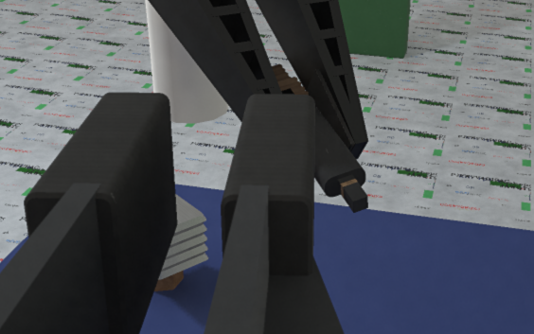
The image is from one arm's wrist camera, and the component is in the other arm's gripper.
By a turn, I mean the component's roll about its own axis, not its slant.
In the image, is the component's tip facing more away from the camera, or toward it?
toward

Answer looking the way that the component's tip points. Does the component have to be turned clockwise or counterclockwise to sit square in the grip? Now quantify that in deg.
10.8° counterclockwise
